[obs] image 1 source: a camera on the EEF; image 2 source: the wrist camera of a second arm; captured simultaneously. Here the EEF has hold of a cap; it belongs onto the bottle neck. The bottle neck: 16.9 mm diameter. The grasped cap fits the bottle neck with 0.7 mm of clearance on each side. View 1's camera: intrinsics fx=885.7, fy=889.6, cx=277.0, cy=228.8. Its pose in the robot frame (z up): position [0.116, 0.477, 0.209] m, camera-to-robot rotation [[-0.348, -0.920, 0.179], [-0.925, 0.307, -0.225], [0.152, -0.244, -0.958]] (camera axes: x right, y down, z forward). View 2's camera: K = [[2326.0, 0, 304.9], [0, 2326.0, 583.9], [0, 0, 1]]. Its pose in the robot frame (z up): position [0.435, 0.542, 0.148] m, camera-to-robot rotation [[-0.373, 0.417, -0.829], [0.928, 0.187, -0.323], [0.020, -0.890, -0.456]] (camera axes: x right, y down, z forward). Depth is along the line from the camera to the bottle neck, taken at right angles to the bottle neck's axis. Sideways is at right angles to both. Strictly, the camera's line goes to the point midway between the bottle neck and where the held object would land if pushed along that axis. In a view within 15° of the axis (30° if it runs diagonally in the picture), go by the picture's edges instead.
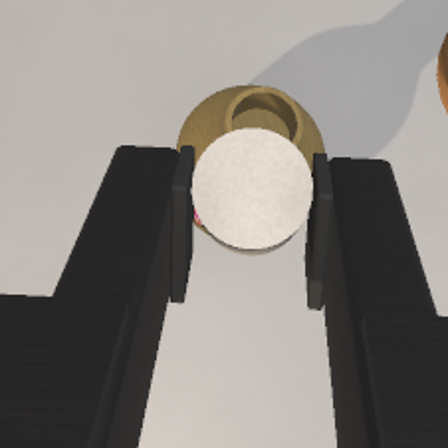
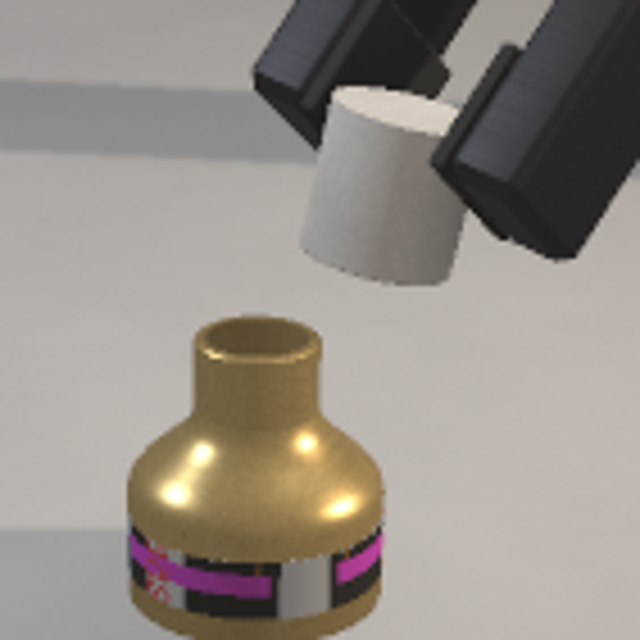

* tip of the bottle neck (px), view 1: (264, 123)
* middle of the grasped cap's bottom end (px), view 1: (251, 201)
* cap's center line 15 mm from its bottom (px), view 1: (252, 192)
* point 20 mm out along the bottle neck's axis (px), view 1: (279, 84)
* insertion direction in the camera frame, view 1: [-0.15, 0.24, 0.96]
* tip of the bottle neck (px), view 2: (257, 337)
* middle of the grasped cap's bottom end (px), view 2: (374, 259)
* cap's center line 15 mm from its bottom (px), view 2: (400, 152)
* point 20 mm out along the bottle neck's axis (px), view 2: (259, 190)
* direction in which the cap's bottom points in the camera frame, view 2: [-0.22, 0.89, 0.41]
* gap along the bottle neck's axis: 0.7 cm
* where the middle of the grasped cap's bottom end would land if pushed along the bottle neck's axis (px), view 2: (372, 308)
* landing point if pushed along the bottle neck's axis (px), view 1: (247, 211)
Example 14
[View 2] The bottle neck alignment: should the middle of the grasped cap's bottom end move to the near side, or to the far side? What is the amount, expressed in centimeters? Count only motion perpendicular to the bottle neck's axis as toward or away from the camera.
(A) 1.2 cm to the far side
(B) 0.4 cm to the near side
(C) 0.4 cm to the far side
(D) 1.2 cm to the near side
D
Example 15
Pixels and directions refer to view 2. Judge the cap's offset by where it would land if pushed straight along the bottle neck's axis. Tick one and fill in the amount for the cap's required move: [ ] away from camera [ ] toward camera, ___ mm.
Toward camera, 12 mm
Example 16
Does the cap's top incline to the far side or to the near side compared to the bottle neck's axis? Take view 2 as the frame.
far side
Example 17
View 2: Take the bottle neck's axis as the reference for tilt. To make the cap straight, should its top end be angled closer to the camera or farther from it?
It should be angled closer to the camera.
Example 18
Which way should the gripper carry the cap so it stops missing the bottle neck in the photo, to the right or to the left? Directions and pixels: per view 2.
It should carry it to the left.
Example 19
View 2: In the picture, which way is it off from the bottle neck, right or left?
right
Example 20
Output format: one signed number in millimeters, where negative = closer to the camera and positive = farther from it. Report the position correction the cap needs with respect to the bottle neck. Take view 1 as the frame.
19
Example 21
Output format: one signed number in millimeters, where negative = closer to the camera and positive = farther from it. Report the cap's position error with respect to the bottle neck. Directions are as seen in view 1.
-19
